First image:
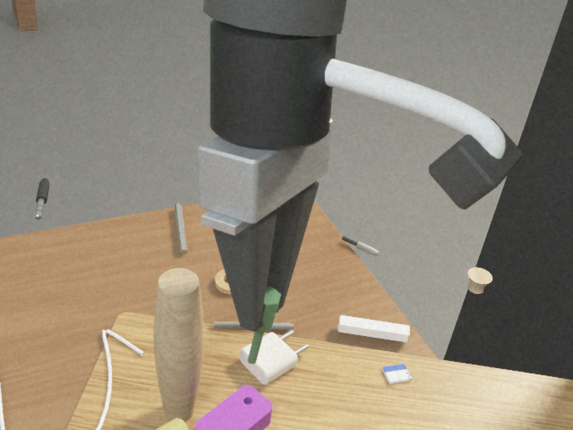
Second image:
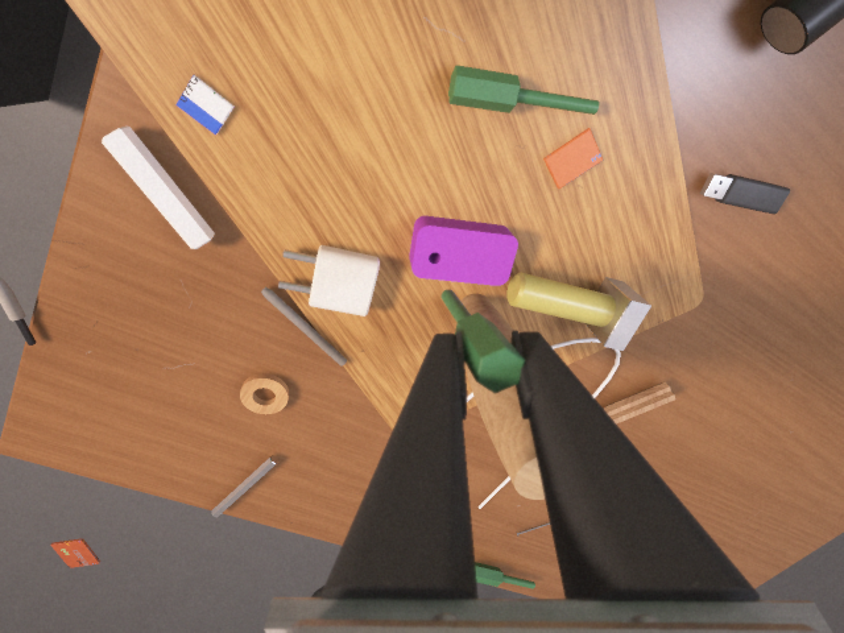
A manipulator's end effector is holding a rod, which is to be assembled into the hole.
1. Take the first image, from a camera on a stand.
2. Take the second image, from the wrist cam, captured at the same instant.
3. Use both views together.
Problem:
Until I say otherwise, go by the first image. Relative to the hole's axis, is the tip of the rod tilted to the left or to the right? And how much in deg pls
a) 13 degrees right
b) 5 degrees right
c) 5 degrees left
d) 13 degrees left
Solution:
c
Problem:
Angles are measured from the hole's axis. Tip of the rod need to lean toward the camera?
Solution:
Yes
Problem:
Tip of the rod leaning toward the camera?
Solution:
No
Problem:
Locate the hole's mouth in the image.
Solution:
[248, 400]
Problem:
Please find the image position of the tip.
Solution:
[251, 360]
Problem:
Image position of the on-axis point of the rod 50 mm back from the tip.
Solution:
[263, 317]
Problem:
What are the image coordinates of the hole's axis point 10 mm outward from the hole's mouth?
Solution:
[248, 392]
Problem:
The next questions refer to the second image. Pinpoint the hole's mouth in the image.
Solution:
[434, 258]
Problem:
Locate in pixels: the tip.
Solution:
[448, 295]
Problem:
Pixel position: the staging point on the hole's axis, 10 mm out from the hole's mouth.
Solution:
[437, 265]
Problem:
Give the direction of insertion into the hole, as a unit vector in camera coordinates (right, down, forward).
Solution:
[-0.10, -0.51, 0.86]
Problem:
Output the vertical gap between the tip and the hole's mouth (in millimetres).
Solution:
44.7 mm
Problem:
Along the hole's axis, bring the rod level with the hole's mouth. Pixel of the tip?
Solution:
[434, 258]
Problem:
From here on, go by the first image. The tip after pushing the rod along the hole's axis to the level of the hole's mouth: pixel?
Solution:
[248, 400]
